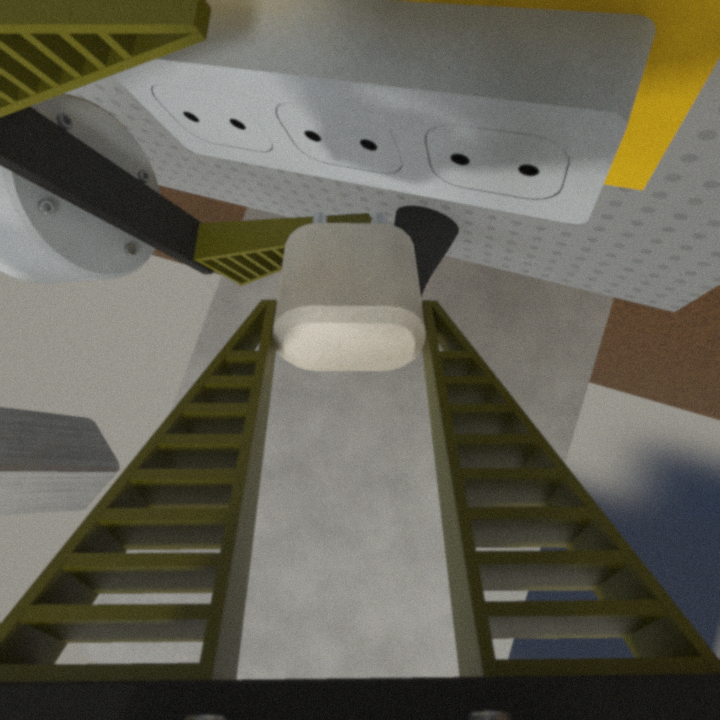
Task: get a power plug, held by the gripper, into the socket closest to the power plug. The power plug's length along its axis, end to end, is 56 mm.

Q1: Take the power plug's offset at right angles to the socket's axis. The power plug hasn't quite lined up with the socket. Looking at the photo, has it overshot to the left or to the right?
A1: It has overshot to the right.

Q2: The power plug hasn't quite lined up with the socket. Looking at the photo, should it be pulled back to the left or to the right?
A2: It should be pulled back to the left.

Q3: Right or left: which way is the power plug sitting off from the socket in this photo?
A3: right

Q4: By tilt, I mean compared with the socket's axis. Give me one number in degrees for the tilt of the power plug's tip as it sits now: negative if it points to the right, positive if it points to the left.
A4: +9°

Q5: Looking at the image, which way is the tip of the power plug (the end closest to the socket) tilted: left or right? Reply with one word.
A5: left

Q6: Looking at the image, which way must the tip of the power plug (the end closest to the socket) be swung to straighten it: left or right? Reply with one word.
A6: right

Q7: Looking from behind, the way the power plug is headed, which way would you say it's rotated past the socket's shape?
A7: Clockwise.

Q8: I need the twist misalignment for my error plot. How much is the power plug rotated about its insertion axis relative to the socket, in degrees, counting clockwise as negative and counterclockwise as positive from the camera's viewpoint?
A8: -11°

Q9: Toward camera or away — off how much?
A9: 6.9 mm away from the camera.

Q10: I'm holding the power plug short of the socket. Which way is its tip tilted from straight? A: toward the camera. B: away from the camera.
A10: B

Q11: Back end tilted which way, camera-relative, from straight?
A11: Toward the camera.

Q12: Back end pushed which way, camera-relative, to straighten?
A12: Away from the camera.
